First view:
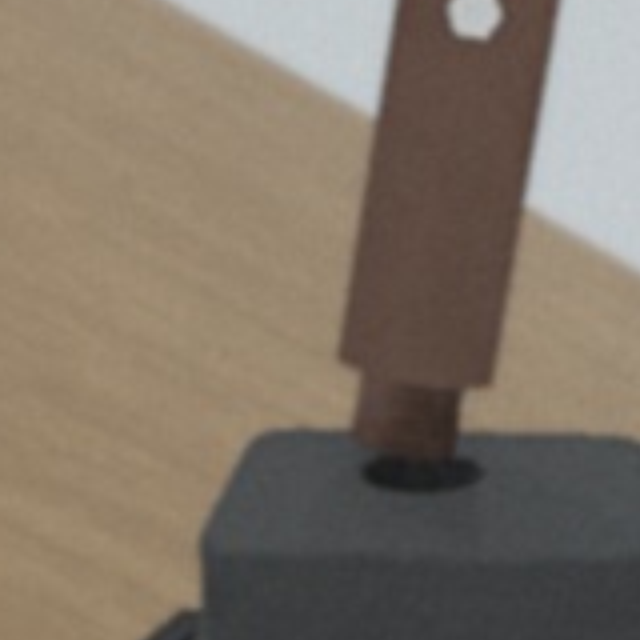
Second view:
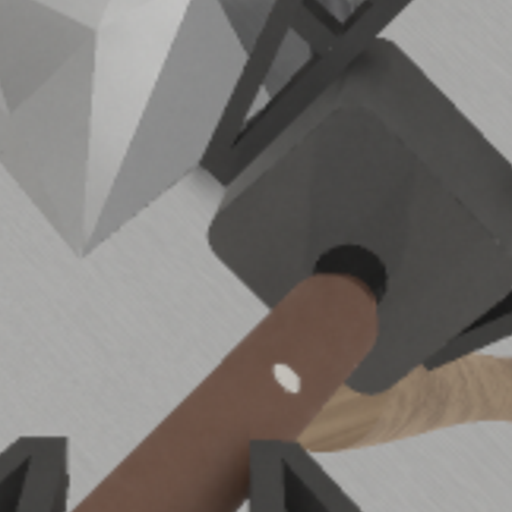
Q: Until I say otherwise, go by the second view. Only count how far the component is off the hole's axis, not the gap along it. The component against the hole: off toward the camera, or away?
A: away
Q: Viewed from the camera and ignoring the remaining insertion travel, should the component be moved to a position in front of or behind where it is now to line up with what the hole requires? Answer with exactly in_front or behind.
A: in_front
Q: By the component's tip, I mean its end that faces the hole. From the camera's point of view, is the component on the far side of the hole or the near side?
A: The far side
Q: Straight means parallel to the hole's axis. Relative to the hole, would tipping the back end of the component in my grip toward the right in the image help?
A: Yes
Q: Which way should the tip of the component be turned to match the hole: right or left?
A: Left
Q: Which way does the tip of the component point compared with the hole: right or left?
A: Right
